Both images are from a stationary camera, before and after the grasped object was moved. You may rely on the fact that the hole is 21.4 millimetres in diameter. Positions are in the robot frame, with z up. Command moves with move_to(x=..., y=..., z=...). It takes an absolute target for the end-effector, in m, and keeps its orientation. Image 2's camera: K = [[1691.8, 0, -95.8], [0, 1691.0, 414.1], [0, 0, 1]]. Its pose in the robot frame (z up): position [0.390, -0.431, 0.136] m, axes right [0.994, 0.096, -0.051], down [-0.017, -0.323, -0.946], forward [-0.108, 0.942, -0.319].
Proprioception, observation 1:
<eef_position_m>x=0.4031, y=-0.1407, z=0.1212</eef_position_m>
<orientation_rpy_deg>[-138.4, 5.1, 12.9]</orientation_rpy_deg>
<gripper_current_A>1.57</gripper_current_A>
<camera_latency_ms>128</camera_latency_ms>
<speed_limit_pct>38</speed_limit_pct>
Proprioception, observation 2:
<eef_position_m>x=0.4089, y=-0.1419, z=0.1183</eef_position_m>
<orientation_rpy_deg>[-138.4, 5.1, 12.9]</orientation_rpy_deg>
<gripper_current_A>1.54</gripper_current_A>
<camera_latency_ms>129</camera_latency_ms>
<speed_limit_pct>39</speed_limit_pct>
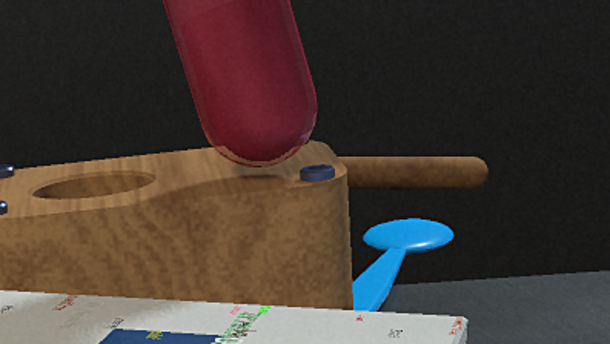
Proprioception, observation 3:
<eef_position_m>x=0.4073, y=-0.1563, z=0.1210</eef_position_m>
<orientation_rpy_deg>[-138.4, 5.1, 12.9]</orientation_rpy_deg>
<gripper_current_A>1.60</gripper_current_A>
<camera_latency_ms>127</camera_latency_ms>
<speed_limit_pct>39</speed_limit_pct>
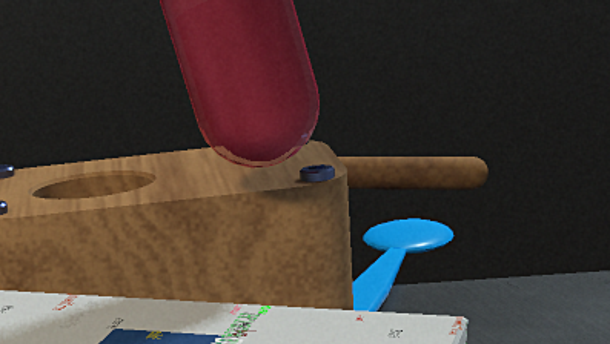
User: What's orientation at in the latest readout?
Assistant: [-138.4, 5.1, 12.9]
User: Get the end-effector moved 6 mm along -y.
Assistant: move_to(x=0.4073, y=-0.1623, z=0.1210)
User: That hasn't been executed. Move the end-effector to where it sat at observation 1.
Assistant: move_to(x=0.4031, y=-0.1407, z=0.1212)
